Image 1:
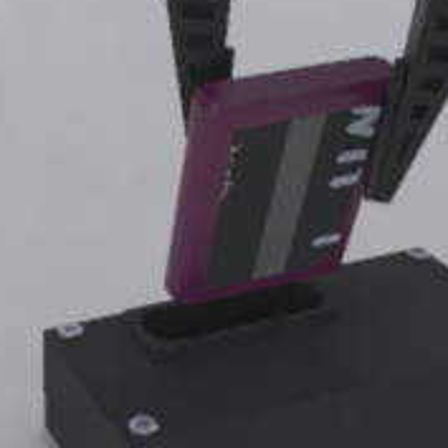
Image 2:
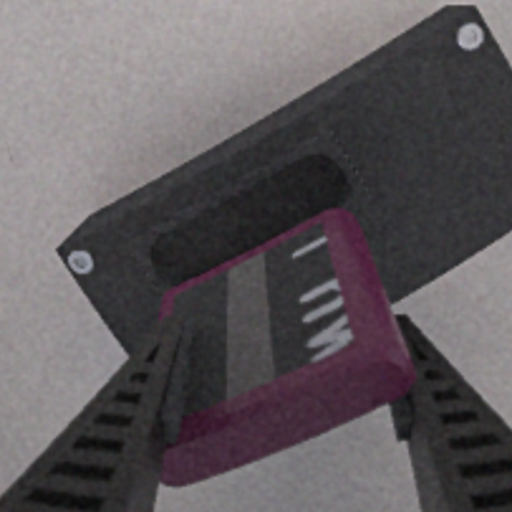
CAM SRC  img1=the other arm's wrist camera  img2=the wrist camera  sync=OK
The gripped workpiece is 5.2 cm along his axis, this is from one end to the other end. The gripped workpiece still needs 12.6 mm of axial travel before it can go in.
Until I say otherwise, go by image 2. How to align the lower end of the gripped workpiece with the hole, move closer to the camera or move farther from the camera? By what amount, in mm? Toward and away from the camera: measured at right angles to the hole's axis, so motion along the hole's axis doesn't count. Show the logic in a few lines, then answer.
Image 2: leading end at [260, 269], hole at [248, 226]
Image 1: leading end at [252, 277], hole at [234, 307]
Let g be the gap along the axis, d the offset away from image 2's camera, and s the offset to the right in image 2
s ≈ 4.1 mm
In image 2 it looks 8.9 mm out along the axis: 0.32 g + 0.95 d - 0.04 s = 8.9
In image 1 it looks 8.0 mm out along the axis: 0.86 g - 0.51 d - 0.05 s = 8.0
Solving: g = 12.7 mm, d = 5.3 mm
Answer: 5.3 mm closer

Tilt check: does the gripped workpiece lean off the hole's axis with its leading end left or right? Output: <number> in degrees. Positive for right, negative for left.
-5

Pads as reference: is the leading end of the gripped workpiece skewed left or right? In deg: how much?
4° left

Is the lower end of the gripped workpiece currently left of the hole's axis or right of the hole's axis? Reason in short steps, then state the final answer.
Leading end at [260, 269], hole at [248, 226]
Gap along the axis ≈ 12.6 mm
Pushed straight in, it lands at [262, 249]
Its miss has a component of 17.4 px right
Scale that way ≈ 4.26 px/mm
Offset = 17.4 / 4.26 = 4.1 mm
Answer: Right

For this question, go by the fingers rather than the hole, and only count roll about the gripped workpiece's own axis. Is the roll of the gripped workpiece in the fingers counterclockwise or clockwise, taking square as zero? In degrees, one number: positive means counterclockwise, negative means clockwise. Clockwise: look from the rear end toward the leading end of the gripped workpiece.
29

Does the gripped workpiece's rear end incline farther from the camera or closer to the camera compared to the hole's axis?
Farther

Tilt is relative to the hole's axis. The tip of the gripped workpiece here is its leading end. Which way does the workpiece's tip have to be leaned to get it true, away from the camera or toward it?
Away

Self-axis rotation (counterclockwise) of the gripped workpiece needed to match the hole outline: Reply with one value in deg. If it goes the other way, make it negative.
1

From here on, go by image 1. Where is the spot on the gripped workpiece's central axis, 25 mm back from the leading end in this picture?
[273, 191]

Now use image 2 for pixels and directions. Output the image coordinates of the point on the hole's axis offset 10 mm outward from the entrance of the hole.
[245, 240]

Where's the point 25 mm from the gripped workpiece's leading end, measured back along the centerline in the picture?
[265, 334]

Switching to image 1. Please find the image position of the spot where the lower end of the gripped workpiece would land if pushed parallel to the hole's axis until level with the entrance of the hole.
[246, 320]

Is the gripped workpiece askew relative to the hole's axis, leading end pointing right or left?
Left

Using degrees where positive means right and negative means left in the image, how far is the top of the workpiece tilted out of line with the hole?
5°
